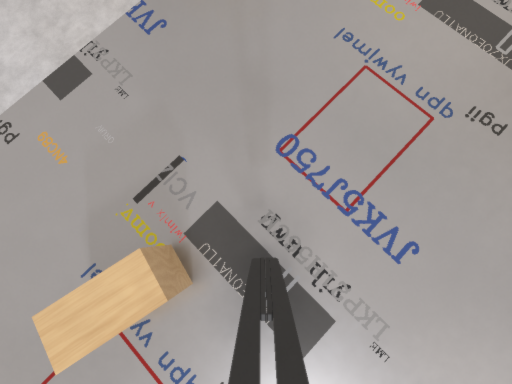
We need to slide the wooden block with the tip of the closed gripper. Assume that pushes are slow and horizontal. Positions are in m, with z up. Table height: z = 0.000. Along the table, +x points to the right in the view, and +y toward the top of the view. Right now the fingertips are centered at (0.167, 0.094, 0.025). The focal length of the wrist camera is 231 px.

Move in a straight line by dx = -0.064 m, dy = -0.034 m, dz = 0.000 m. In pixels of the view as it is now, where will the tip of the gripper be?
(136, 331)

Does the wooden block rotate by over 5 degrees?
No.

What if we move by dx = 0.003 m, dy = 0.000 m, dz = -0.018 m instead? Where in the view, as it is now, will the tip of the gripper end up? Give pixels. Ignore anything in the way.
(270, 257)
